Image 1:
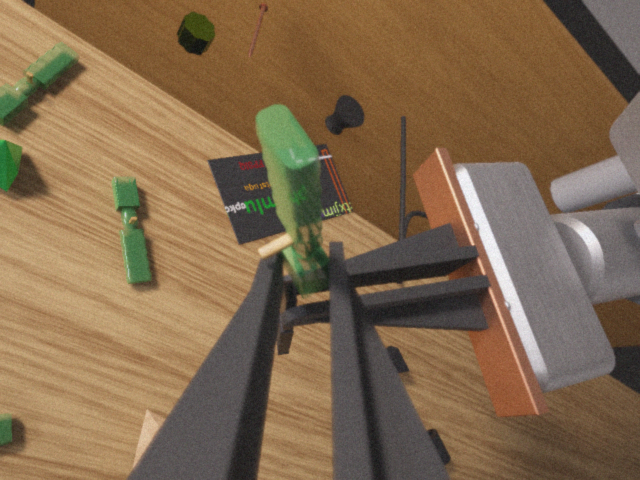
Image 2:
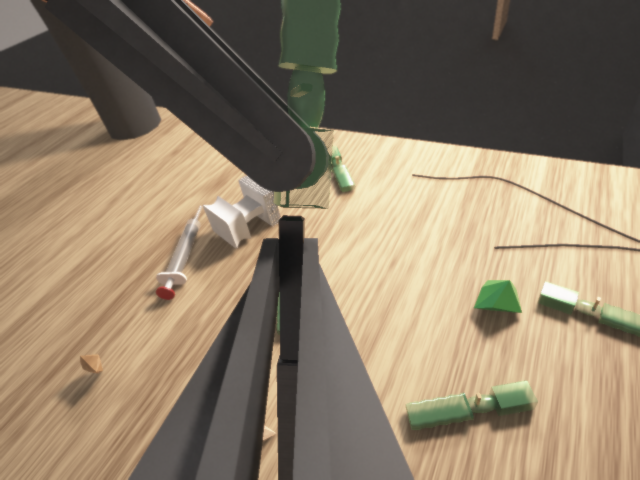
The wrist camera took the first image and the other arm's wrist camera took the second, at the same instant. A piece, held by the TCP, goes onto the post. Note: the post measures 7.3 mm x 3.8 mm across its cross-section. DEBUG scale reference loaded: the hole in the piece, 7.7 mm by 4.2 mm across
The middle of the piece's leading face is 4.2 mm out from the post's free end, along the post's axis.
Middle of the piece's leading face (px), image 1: [306, 275]
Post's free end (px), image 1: [290, 290]
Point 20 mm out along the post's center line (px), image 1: [293, 269]
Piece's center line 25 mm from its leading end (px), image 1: [302, 243]
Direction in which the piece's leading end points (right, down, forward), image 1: [0.02, 0.41, 0.91]
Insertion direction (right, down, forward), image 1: [-0.11, 0.39, 0.91]
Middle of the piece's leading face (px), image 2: [300, 206]
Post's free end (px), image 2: [291, 216]
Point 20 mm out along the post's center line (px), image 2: [291, 146]
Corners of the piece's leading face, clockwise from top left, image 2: [273, 203], [318, 205], [329, 209], [281, 207]
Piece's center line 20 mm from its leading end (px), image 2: [304, 131]
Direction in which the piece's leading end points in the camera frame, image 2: [-0.06, 0.98, 0.17]
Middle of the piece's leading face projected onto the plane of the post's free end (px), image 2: [300, 221]
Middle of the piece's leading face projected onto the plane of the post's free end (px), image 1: [305, 279]
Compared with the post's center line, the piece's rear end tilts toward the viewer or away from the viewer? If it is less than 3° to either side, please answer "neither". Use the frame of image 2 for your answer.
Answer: Away
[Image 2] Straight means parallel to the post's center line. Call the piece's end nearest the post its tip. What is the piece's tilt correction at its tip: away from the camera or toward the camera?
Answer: The tip needs 6.8° away from the camera.
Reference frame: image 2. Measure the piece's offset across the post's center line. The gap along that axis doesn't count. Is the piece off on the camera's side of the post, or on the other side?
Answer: the camera's side
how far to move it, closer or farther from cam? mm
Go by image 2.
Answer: farther, 6 mm
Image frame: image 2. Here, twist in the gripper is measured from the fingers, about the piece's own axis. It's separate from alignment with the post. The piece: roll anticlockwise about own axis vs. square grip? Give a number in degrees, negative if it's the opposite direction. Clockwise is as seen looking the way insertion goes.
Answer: 30.0
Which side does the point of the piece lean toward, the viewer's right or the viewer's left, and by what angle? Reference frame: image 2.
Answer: The viewer's left, 2.8°
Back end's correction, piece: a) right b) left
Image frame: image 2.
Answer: b
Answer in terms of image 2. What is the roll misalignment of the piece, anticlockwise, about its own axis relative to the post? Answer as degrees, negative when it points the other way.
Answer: 21.7
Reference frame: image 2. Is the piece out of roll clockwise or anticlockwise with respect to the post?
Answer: Anticlockwise
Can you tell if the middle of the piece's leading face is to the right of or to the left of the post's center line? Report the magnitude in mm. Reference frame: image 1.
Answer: 4 mm right
